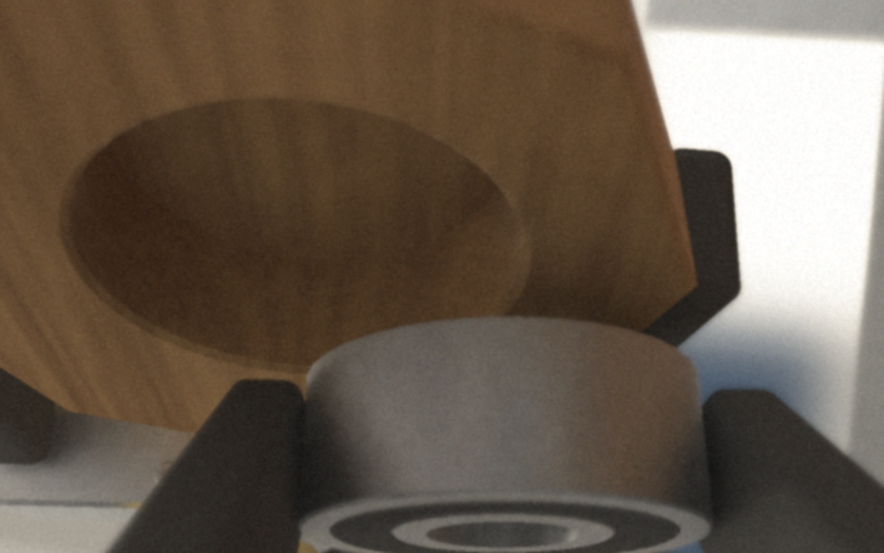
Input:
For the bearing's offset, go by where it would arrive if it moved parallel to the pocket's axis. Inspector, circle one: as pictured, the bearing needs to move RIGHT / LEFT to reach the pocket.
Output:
Left
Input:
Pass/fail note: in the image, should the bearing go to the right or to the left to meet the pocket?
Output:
To the left
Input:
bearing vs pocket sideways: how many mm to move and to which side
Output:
18.6 mm, left
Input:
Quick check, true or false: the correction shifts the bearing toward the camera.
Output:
True
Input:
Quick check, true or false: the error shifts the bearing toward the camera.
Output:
False
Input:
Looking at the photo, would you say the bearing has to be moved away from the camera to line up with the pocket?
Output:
No
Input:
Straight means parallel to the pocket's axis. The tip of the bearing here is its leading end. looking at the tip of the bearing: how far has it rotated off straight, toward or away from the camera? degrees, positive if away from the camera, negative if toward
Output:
-9.8°
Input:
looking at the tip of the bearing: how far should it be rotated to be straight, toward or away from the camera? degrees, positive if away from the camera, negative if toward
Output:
+9.8°
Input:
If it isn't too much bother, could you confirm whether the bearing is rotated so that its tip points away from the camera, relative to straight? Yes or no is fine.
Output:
No
